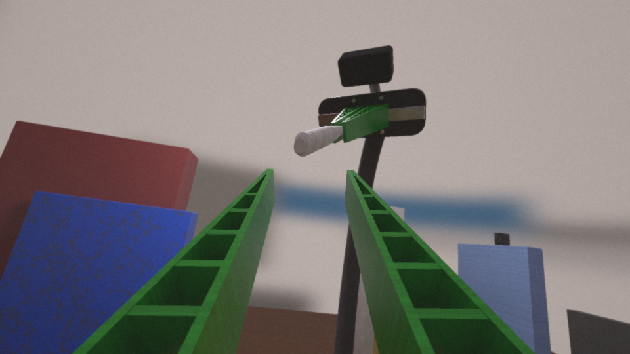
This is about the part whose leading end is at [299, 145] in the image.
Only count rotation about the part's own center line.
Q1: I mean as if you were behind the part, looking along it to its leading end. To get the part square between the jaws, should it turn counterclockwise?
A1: no

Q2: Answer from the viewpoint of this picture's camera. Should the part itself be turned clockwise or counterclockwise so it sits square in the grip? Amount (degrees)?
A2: counterclockwise, 18.3°

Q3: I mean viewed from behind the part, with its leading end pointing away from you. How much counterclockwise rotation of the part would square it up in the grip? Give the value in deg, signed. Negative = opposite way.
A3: -18.3

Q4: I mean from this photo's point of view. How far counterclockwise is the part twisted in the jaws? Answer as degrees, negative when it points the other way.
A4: -18.3
